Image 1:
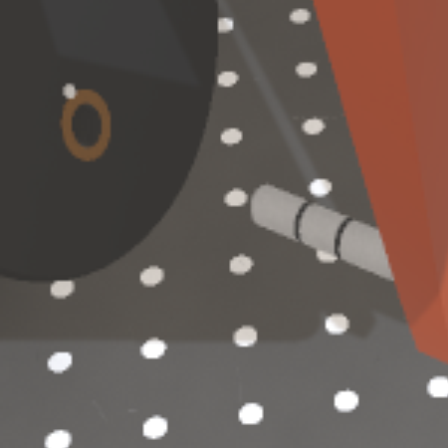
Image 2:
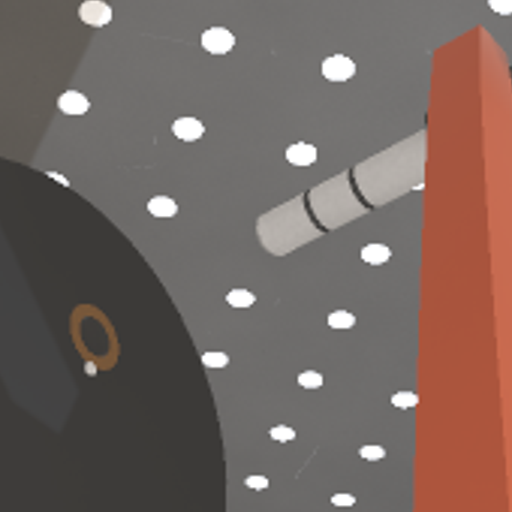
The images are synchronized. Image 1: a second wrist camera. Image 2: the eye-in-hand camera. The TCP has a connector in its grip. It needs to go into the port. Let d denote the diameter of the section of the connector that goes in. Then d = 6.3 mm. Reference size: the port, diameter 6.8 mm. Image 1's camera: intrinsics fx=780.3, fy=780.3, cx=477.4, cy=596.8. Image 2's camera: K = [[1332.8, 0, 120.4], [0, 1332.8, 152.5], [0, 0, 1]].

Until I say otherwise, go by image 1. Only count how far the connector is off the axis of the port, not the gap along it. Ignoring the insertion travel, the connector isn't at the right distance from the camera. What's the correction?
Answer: Bring it closer to the camera.

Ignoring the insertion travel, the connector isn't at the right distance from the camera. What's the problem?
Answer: It's too far from the camera.

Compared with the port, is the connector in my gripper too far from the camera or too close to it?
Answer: It's too far from the camera.

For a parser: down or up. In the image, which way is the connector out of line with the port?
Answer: down
